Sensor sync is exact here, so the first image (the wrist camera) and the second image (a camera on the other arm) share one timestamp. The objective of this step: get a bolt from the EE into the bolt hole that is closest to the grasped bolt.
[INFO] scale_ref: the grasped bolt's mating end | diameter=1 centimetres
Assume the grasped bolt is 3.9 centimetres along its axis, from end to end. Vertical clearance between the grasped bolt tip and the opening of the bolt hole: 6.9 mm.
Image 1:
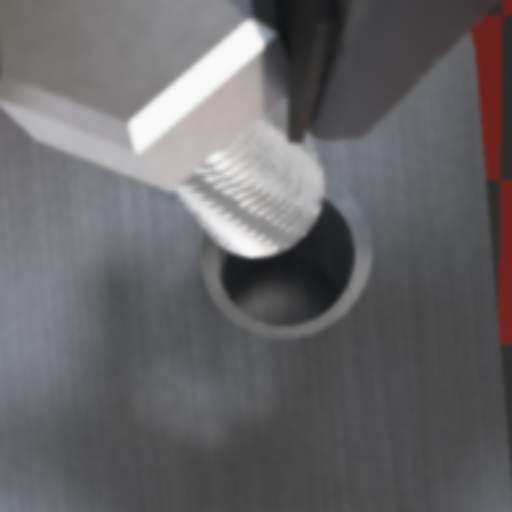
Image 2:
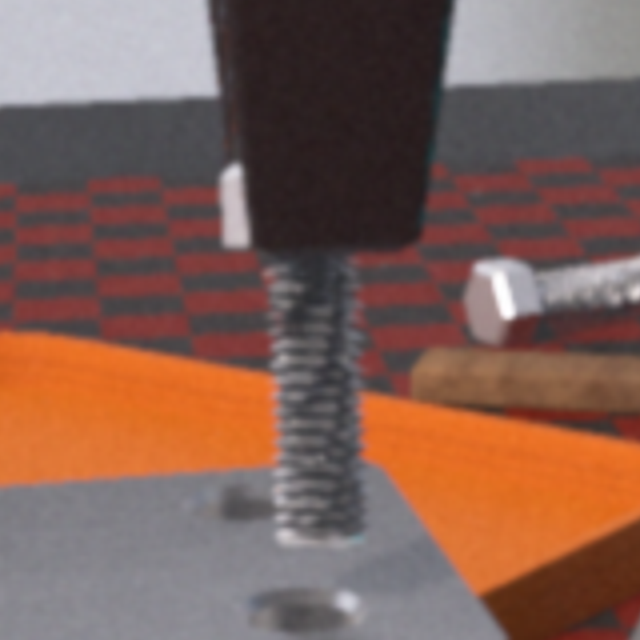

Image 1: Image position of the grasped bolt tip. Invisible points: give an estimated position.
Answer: [261, 194]
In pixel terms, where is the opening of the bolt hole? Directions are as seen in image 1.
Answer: [285, 252]
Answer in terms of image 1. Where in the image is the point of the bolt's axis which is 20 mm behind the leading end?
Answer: [201, 101]
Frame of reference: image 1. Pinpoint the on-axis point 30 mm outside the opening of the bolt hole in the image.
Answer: [290, 115]
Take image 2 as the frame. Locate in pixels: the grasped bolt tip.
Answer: [324, 540]
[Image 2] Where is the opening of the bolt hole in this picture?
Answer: [301, 610]
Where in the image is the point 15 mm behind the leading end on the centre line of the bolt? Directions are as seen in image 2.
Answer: [318, 396]
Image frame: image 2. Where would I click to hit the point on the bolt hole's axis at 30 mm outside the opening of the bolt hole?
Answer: [297, 329]
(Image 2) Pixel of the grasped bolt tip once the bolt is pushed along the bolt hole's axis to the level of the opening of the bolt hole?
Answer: [324, 602]
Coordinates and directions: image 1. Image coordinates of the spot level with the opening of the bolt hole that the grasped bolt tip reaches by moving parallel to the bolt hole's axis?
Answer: [262, 220]
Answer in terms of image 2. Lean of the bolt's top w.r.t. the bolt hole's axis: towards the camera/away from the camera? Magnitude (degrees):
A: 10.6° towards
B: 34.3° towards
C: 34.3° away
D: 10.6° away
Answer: D
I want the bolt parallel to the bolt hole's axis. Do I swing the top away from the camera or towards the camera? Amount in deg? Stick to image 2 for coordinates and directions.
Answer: 10.6° towards
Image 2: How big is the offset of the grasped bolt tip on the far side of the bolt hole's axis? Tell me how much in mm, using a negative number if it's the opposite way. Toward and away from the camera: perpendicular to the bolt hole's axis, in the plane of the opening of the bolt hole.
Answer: 2.1
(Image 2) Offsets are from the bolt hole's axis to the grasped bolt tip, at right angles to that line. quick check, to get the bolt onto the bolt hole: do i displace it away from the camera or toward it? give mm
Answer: toward the camera, 2.1 mm
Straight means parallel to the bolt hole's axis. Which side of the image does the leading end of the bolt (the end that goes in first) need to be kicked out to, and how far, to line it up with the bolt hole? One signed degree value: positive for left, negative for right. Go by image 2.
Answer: 1.6°
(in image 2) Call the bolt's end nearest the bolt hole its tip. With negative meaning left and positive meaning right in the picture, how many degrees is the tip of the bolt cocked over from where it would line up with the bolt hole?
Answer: 1.6°
